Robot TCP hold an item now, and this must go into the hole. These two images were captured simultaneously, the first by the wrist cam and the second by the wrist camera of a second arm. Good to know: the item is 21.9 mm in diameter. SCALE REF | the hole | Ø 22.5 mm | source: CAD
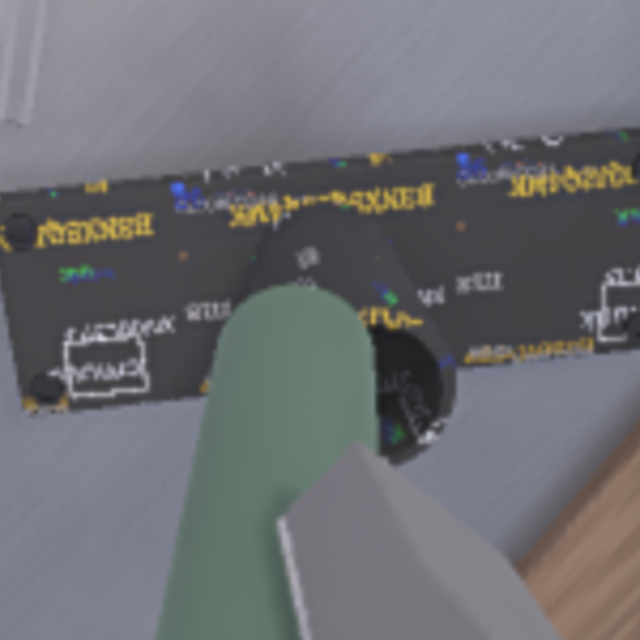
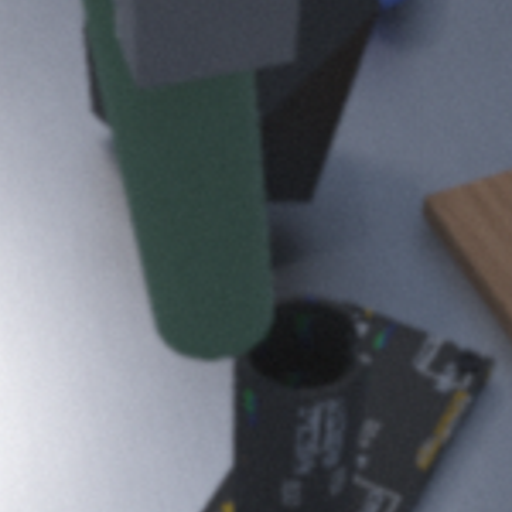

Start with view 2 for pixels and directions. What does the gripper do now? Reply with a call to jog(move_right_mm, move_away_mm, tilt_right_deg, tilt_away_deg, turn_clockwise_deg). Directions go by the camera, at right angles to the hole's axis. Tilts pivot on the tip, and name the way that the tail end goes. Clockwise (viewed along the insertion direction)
jog(16.9, 5.4, 5, 7, 0)
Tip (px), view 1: (294, 361)
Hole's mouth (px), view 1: (370, 395)
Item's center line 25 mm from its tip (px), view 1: (288, 435)
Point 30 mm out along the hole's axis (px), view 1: (405, 484)
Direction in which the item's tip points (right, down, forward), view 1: [0.05, -0.51, 0.86]
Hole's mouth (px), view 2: (303, 343)
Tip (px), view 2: (212, 310)
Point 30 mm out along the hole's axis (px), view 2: (311, 224)
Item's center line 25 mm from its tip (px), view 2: (198, 216)
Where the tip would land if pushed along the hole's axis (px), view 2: (213, 363)
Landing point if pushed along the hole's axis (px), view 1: (284, 325)
